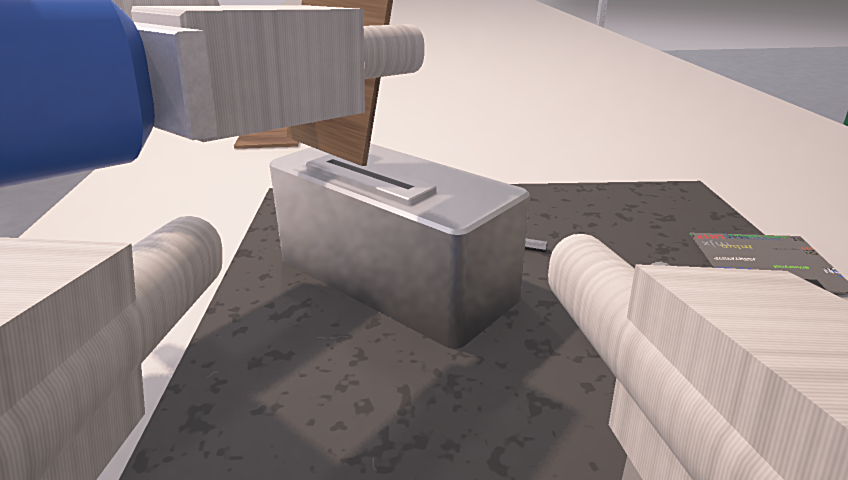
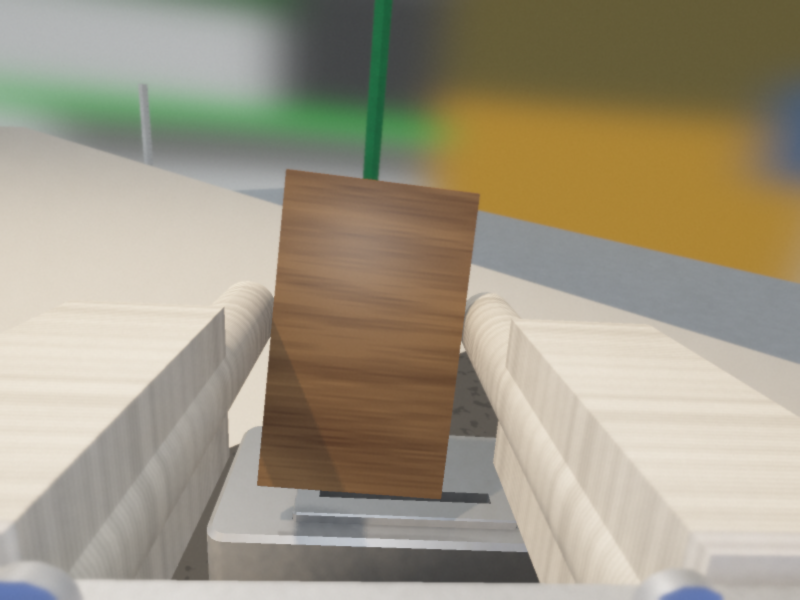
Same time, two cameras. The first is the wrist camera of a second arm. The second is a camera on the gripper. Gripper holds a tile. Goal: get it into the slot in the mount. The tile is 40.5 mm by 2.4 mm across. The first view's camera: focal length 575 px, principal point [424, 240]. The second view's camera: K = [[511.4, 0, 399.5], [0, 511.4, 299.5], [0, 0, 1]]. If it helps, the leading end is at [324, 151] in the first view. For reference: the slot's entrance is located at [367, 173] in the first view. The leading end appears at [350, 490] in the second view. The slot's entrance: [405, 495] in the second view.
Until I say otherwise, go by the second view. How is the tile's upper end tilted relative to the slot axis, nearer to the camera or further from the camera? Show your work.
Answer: If it were straight, the tile would be seen about 49° from end-on
It's seen about 64° from end-on
Its upper end leans 64 - 49 = 15° further from the camera, so its leading end points nearer to the camera
Answer: Further

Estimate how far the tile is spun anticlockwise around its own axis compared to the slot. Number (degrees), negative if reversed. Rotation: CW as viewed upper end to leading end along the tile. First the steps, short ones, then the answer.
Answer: Across its leading end, its midline runs from [257, 483] to [440, 497]
Matched to the slot, that would run from [257, 483] to [440, 497]
So it's rolled about 0°
Answer: 0

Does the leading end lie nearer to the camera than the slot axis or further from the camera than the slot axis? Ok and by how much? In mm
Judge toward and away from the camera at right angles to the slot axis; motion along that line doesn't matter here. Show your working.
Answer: The second view: leading end at [350, 490], slot at [405, 495]
The first view: leading end at [324, 151], slot at [367, 173]
Let g be the gap along the axis, d the offset away from the second view's camera, and s the offset to the right in the second view
s ≈ -12.9 mm
In the second view it looks -0.7 mm out along the axis: 0.76 g + 0.65 d + 0.04 s = -0.7
In the first view it looks -15.0 mm across the axis (right is positive): 0.78 d + 0.63 s = -15.0
Solving: g = 7.3 mm, d = -8.8 mm
Answer: 8.8 mm nearer

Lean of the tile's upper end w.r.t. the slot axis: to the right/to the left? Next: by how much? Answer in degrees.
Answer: 1 deg right
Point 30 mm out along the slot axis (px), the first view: [363, 89]
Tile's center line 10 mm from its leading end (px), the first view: [328, 123]
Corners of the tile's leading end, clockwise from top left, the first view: [286, 137], [291, 137], [366, 166], [361, 166]
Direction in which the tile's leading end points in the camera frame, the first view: [-0.19, 0.93, 0.31]
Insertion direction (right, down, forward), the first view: [0.00, 0.88, 0.47]
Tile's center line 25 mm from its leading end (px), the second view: [362, 380]
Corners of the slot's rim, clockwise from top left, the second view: [320, 486], [488, 493], [491, 503], [319, 496]
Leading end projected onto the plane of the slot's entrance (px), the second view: [348, 517]
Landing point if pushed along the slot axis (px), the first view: [326, 170]
